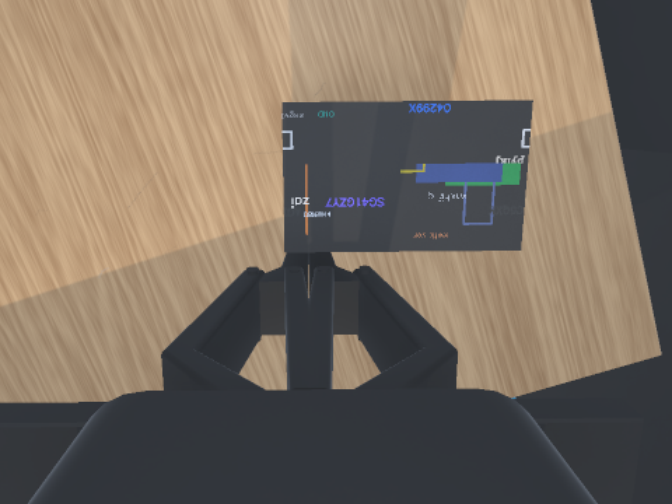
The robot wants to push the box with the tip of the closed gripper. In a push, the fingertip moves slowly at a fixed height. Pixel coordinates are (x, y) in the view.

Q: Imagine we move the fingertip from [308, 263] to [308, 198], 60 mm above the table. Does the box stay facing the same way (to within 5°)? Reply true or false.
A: false
